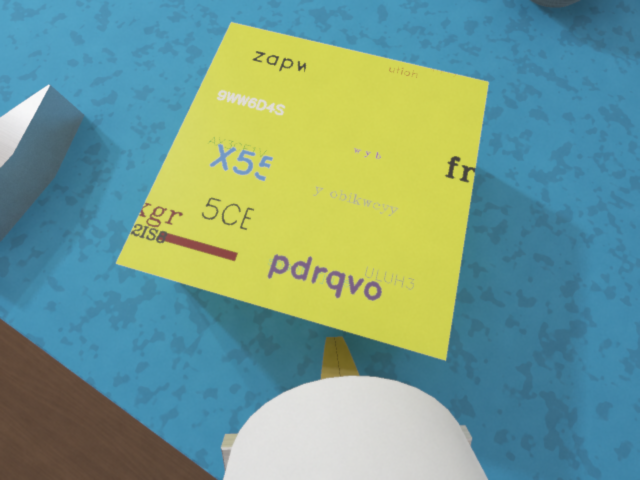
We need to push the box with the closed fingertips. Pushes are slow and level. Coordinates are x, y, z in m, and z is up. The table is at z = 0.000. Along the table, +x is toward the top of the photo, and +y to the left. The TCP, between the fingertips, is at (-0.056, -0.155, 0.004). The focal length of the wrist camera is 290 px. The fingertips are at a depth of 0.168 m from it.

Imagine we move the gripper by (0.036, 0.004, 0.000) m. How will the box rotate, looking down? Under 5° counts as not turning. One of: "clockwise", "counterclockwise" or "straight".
straight
